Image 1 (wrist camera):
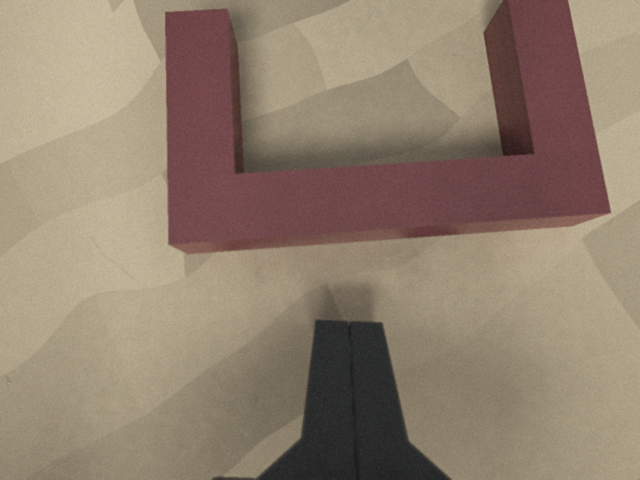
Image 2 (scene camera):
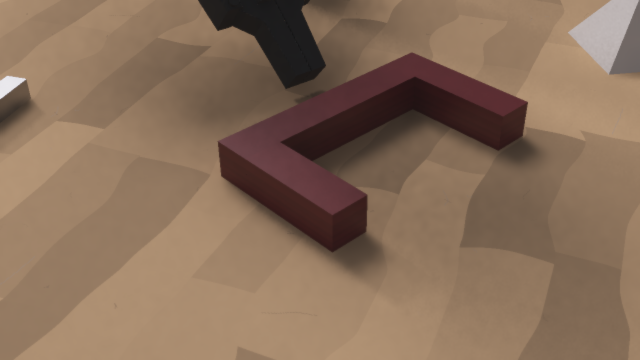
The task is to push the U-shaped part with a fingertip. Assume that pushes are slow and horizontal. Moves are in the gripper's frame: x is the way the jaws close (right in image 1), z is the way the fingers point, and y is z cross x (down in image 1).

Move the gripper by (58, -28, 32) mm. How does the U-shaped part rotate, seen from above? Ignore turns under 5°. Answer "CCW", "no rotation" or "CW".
CCW
